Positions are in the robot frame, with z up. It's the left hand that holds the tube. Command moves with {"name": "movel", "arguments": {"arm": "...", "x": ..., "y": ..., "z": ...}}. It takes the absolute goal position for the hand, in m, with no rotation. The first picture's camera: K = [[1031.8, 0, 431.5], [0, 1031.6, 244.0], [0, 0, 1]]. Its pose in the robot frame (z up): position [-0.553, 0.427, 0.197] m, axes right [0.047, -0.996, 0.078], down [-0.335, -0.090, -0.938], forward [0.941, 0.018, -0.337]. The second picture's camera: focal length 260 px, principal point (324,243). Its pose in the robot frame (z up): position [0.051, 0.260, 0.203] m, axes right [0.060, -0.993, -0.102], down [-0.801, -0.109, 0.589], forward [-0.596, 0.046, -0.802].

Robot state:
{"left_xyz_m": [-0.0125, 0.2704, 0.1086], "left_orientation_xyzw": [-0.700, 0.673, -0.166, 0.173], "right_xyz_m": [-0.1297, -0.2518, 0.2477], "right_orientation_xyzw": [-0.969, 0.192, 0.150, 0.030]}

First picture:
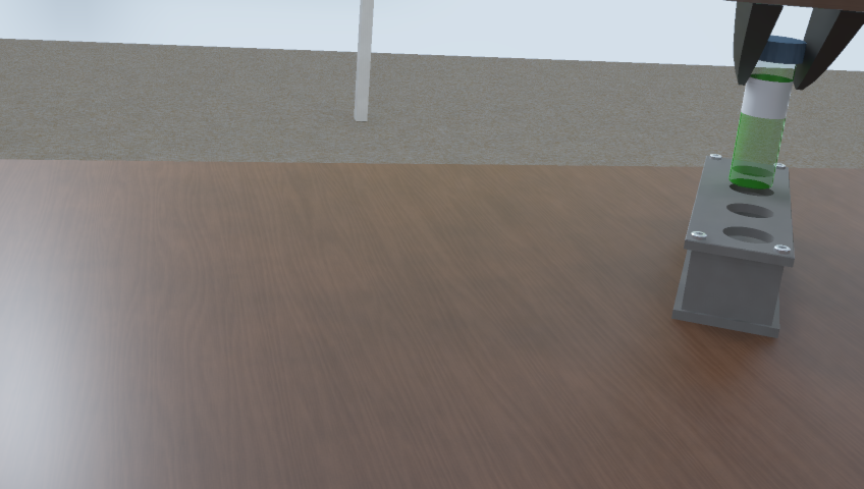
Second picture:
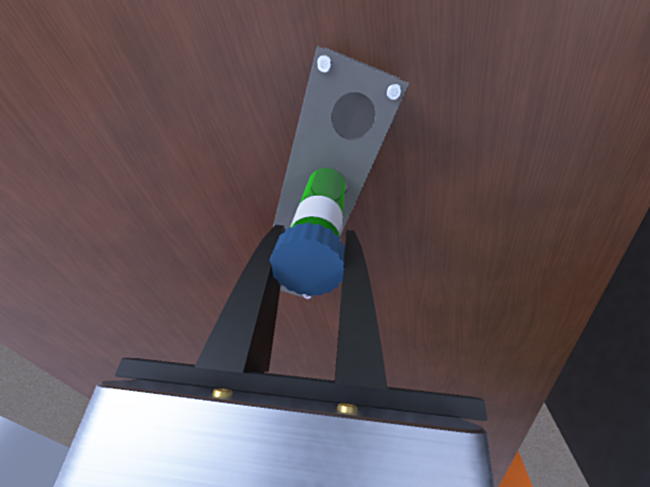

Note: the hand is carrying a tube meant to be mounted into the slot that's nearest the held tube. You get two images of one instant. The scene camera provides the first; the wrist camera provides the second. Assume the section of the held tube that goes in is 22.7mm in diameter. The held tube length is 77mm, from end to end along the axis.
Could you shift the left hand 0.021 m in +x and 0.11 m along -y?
{"name": "movel", "arguments": {"arm": "left", "x": 0.0085, "y": 0.1604, "z": 0.1086}}
